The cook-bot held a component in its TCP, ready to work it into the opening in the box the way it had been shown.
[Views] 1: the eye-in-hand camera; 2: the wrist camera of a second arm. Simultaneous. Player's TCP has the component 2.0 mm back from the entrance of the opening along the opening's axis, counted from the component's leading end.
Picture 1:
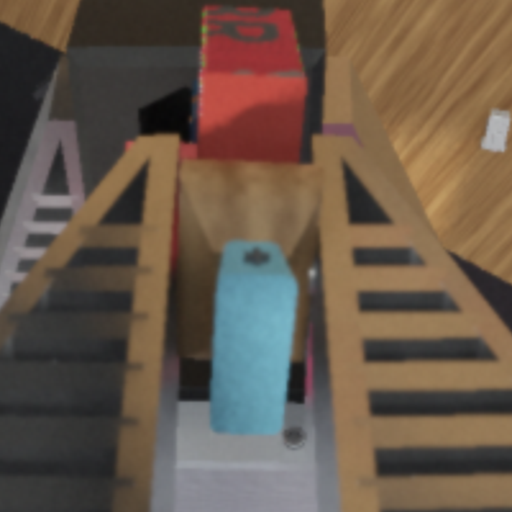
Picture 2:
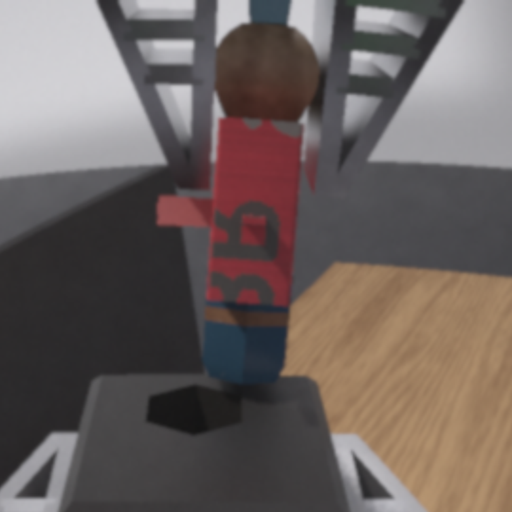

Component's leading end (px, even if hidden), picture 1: (236, 100)
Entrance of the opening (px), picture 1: (187, 132)
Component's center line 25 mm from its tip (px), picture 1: (240, 175)
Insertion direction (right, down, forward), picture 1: [0.02, -0.71, 0.70]
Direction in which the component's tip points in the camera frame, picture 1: [-0.04, -0.53, 0.85]
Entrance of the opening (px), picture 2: (194, 408)
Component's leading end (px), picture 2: (242, 375)
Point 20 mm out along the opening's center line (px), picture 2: (194, 283)
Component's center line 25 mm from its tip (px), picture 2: (254, 217)
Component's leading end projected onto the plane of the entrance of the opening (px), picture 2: (242, 386)
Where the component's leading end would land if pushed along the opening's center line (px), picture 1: (236, 92)
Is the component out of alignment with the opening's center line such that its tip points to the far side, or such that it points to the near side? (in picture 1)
Far side
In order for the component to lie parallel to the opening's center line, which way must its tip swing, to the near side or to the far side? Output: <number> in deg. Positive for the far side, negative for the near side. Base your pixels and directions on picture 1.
-13.4
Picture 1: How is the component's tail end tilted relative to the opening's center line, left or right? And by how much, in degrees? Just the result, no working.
Right, 2.0°
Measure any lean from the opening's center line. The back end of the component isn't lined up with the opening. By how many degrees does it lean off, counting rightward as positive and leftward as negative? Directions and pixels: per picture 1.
+2.0°
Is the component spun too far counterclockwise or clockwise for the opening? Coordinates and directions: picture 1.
Clockwise
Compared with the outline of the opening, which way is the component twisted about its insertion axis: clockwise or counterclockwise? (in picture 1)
It's twisted clockwise.
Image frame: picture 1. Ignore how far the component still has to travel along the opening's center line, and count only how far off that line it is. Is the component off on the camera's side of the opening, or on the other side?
the camera's side
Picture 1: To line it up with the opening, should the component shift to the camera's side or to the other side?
the other side
